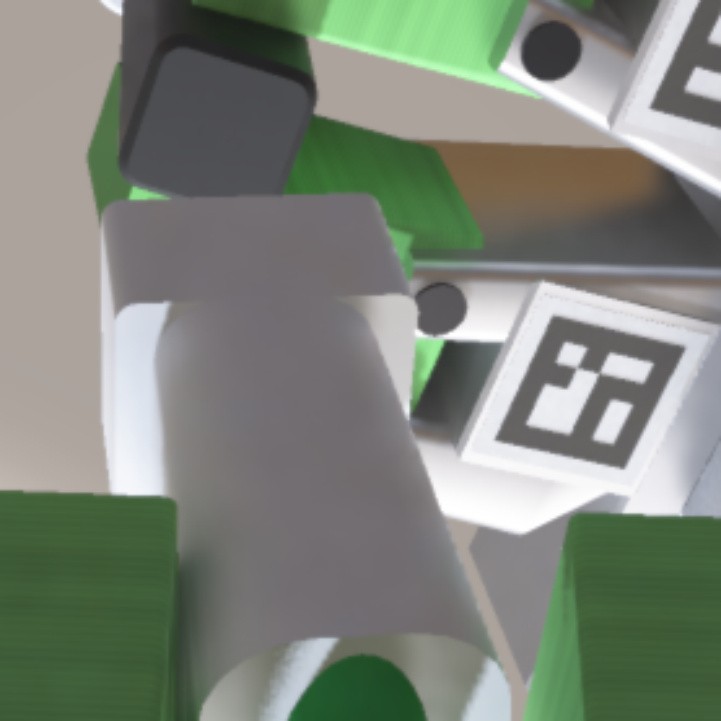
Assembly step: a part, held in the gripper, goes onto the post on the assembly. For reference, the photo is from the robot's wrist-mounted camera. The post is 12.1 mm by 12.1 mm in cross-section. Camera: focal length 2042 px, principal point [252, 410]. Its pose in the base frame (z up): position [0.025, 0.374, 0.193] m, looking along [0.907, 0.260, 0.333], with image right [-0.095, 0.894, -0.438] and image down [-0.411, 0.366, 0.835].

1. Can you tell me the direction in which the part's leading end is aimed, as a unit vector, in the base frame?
[0.99, -0.10, -0.13]
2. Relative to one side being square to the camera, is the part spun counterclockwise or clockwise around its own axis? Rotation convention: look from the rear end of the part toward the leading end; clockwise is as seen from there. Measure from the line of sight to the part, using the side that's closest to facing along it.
clockwise
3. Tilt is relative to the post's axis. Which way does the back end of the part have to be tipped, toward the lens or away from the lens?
Toward the lens
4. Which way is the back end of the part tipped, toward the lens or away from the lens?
Away from the lens
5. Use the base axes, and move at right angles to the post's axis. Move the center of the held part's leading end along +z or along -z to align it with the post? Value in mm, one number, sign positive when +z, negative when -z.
-1.3
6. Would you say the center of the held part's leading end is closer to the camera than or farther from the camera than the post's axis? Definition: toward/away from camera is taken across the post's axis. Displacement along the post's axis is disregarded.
farther
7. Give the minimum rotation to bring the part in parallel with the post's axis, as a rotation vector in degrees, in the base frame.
[1, -1, 6]
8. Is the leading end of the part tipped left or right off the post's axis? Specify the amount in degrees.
left, 4 deg
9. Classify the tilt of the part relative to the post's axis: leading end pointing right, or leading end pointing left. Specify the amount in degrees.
left, 4 deg
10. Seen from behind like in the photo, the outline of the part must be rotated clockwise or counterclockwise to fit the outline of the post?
clockwise
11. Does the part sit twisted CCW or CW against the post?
It sits twisted 17° CCW.
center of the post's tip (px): [217, 133]
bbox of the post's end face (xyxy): [122, 42, 314, 220]
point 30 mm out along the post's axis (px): [233, 335]
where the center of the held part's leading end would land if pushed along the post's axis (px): [224, 155]
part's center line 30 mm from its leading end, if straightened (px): [261, 607]
